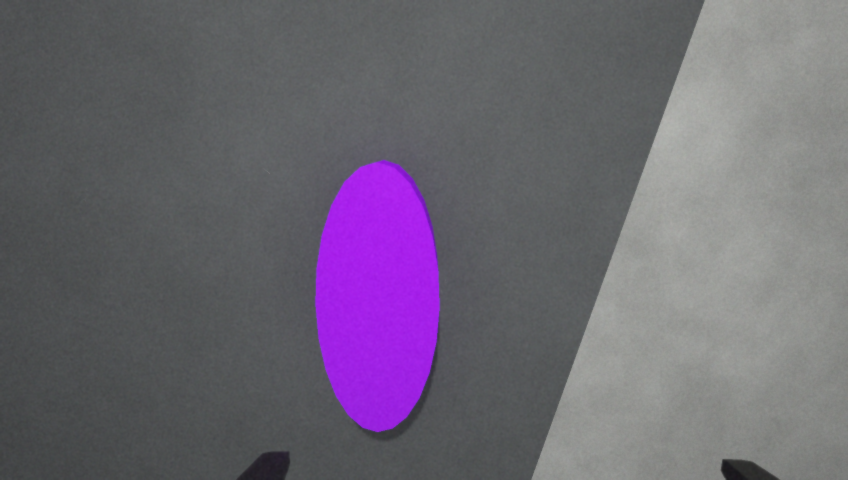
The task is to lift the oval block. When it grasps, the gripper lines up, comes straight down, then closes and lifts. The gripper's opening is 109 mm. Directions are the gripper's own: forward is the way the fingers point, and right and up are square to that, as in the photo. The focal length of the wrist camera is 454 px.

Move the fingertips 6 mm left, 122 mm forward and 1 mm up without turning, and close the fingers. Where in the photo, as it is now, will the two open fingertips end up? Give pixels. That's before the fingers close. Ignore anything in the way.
(349, 296) and (560, 298)

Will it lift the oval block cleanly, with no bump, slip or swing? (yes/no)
no

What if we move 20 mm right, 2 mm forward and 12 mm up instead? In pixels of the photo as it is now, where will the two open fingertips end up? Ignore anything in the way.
(369, 413) and (806, 420)

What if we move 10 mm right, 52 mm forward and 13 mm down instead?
(361, 394) and (655, 399)

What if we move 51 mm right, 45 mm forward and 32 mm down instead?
(469, 452) and (771, 457)

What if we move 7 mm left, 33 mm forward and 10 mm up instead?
(298, 360) and (638, 365)
